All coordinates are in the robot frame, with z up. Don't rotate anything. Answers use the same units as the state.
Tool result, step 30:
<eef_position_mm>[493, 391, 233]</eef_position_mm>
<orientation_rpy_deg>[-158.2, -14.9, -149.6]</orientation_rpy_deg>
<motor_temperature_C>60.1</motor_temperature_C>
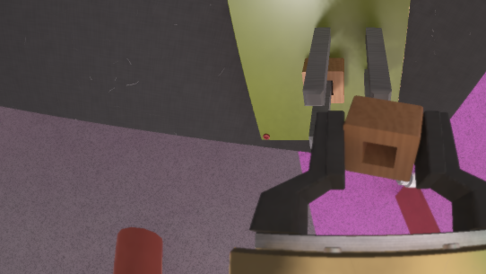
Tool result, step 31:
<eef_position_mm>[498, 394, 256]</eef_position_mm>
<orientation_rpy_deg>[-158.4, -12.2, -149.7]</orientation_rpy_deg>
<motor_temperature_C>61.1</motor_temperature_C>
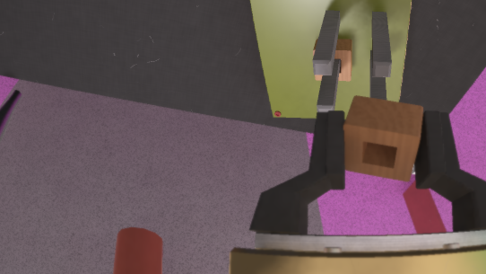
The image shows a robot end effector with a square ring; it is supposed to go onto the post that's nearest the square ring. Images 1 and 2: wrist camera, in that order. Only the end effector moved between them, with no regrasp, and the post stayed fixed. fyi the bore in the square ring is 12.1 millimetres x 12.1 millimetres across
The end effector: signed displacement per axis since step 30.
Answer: [5, 3, 23]
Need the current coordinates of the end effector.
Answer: [498, 394, 256]
